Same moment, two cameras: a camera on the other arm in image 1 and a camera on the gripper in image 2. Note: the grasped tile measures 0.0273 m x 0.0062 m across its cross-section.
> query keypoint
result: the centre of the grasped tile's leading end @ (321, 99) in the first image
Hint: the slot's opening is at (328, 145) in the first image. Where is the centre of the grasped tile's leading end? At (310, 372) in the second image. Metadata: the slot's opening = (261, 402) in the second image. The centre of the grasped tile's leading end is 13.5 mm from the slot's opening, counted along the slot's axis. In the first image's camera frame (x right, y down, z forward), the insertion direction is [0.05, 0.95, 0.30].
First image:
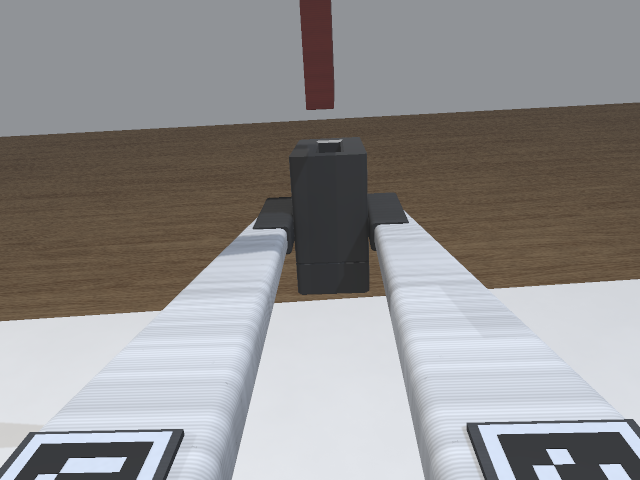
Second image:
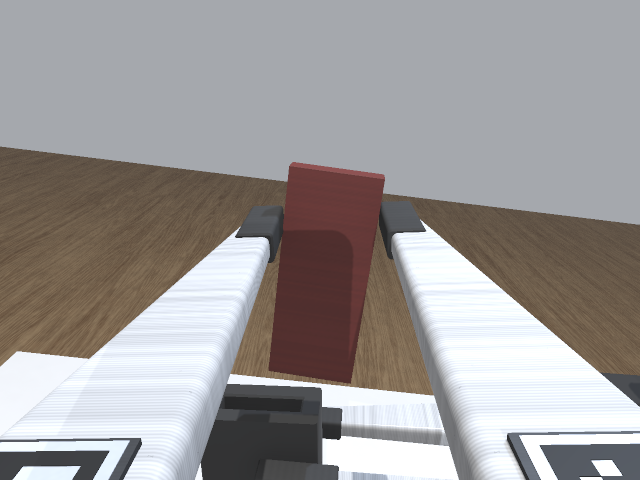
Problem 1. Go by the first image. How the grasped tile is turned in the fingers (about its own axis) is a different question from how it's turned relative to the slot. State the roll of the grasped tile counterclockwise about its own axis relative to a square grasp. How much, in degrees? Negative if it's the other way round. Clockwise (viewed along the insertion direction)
-3

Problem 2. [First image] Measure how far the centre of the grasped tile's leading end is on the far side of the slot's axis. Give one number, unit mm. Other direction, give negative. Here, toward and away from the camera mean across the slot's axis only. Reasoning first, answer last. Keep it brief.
The first image: leading end at (321, 99), slot at (328, 145)
The second image: leading end at (310, 372), slot at (261, 402)
Let g be the gap along the axis, d the offset away from the first image's camera, and s the offset to the right in the first image
s ≈ -1.3 mm
In the first image it looks 11.4 mm out along the axis: 0.99 g + 0.12 d = 11.4
In the second image it looks 16.8 mm across the axis (right is positive): -0.98 d + 0.21 s = 16.8
Solving: g = 13.6 mm, d = -17.4 mm
Answer: -17.4

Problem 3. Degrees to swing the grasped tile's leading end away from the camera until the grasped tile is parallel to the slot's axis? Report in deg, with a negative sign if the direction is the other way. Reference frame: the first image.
-8
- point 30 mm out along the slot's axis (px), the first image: (323, 34)
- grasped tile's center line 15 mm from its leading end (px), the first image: (318, 33)
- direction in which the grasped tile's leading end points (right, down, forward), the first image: [0.05, 0.90, 0.43]
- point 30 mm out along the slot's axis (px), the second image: (256, 325)
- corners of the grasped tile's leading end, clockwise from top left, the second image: (271, 360), (351, 373), (350, 384), (268, 371)
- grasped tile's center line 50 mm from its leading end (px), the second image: (329, 230)
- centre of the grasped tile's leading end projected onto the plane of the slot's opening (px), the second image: (311, 406)
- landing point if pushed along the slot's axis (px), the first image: (324, 154)

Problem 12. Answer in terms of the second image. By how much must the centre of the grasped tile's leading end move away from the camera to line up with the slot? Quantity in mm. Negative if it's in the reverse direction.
+3.9

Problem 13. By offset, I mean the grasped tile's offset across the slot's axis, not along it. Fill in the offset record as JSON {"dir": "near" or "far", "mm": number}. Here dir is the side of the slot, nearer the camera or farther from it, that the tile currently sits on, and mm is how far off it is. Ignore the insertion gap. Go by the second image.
{"dir": "near", "mm": 3.9}

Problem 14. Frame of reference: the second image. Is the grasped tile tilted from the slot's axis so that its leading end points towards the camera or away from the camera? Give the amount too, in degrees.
away, 1°

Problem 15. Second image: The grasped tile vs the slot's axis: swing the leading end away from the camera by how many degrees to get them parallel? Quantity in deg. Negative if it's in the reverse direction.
-1
